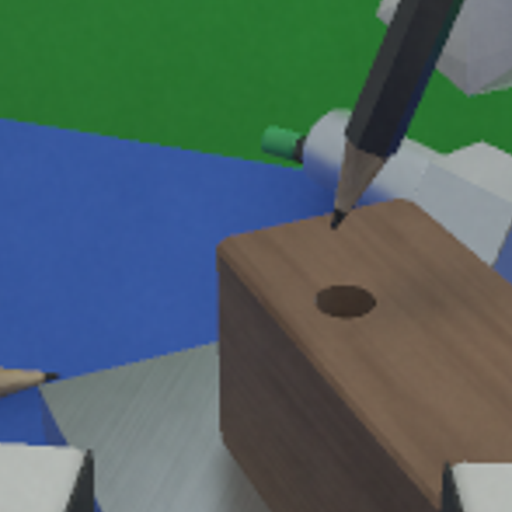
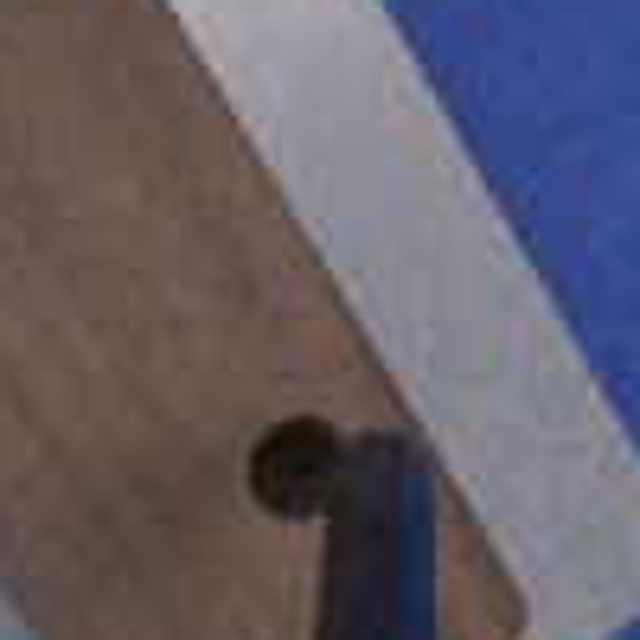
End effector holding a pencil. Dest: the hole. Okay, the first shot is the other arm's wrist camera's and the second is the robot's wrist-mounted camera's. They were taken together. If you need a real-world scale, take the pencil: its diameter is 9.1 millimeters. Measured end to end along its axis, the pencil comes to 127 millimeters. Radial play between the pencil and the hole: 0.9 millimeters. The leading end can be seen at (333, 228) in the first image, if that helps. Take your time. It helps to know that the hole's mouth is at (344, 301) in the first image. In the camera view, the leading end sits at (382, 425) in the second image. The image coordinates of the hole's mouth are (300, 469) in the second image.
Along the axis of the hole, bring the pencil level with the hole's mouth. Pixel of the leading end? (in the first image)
(329, 328)
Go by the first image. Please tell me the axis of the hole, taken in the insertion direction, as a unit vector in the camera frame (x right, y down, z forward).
[-0.01, 0.89, 0.46]
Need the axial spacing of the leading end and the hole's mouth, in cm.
1.96 cm
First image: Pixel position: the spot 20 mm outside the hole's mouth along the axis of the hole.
(348, 200)
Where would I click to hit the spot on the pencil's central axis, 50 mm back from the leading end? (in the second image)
(375, 613)
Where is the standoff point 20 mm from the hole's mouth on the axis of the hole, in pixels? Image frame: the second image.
(363, 521)
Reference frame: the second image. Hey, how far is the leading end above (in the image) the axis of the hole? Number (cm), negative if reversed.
0.90
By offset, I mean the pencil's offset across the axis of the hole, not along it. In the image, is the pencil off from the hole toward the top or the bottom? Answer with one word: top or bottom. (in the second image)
top
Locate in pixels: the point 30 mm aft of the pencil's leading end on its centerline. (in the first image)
(404, 65)
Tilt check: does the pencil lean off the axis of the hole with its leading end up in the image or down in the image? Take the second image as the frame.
up
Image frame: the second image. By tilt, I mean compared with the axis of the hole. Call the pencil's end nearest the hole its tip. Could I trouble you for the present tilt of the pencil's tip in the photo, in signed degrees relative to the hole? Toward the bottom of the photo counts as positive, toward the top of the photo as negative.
-3°
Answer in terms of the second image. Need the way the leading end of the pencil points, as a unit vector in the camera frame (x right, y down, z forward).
[0.01, -0.20, 0.98]
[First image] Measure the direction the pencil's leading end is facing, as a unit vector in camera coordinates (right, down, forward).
[-0.34, 0.84, 0.42]
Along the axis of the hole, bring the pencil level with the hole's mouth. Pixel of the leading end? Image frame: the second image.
(319, 381)
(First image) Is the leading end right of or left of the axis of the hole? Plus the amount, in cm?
left, 0.24 cm
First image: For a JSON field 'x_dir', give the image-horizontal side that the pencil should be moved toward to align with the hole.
right
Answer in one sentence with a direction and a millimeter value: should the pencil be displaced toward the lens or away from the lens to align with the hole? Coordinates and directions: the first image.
It should be displaced 8.9 mm away from the lens.
